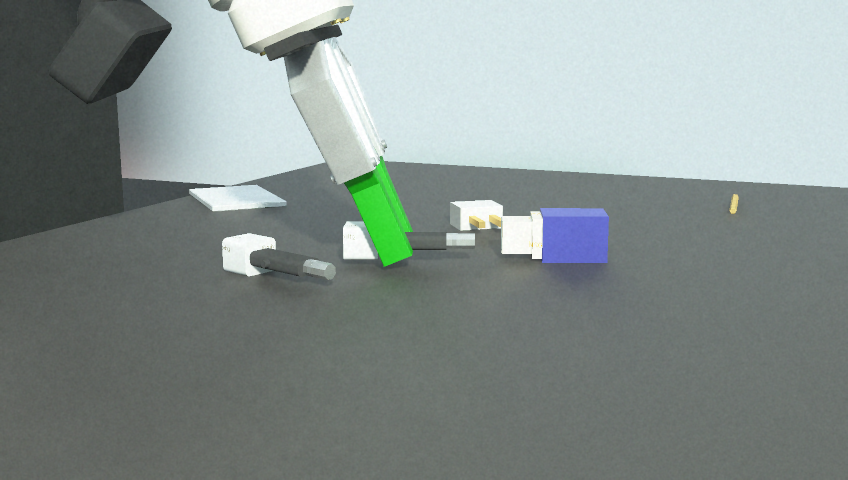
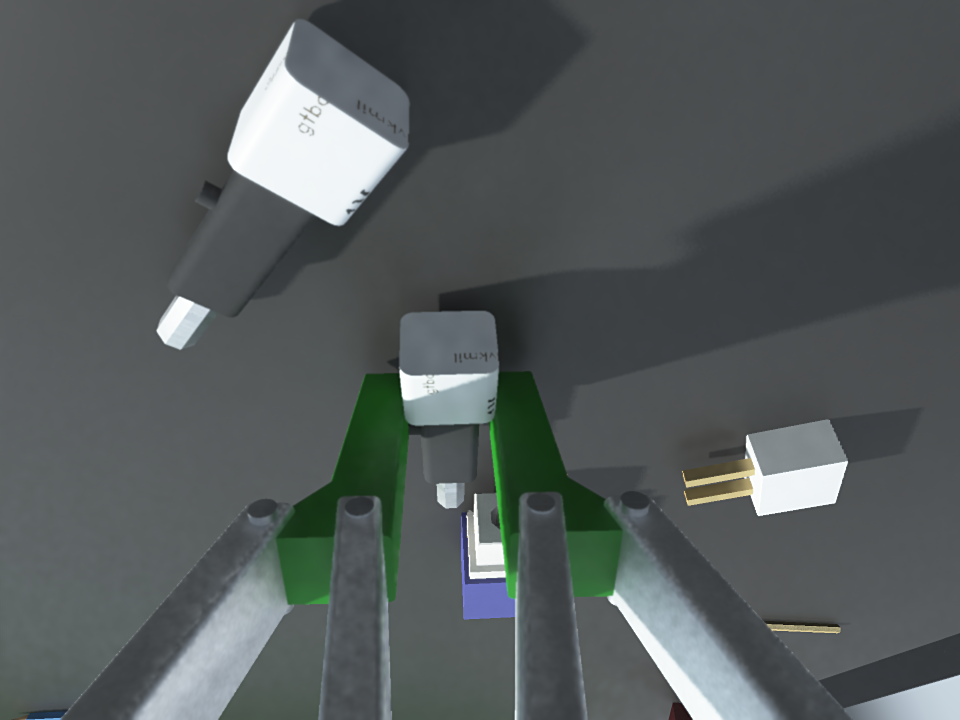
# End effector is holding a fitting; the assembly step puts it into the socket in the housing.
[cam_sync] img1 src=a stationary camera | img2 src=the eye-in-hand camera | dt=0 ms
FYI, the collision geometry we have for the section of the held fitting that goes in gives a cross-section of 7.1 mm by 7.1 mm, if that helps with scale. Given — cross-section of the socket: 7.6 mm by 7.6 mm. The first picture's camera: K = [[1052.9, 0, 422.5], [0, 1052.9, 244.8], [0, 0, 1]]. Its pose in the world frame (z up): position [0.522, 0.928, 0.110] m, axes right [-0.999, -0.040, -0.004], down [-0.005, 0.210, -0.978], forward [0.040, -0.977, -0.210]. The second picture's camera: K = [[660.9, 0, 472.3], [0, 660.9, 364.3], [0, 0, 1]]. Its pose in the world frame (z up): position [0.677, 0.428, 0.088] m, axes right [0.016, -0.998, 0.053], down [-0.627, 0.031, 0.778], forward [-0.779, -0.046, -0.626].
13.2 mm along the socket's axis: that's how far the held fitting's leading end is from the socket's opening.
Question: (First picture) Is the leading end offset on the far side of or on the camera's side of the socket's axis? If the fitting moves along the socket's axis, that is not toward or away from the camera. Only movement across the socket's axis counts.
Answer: camera's side
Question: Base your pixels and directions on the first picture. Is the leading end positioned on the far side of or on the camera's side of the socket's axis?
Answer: camera's side
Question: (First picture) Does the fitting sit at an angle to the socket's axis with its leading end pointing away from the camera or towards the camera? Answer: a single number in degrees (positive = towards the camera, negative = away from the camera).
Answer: -0.1
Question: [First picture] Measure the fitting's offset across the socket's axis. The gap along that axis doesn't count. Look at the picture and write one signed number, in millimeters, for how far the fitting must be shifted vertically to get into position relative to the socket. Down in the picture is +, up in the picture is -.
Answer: -3.2 mm
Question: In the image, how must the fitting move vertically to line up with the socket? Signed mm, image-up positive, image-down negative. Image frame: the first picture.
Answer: +3.2 mm
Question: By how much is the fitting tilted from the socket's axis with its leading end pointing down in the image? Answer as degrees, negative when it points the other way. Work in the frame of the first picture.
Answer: 0.0
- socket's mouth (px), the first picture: (501, 234)
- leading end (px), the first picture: (475, 241)
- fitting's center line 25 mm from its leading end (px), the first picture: (423, 240)
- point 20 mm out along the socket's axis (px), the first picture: (461, 234)
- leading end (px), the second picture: (450, 496)
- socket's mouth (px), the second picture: (504, 516)
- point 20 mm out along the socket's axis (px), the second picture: (508, 482)
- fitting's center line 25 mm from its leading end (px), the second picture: (449, 447)
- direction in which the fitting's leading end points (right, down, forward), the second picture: [-0.02, 0.63, 0.78]
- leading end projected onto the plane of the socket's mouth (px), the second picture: (450, 518)
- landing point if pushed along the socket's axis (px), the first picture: (502, 241)
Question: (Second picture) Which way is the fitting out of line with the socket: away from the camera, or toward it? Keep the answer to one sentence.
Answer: It is out of line toward the camera.
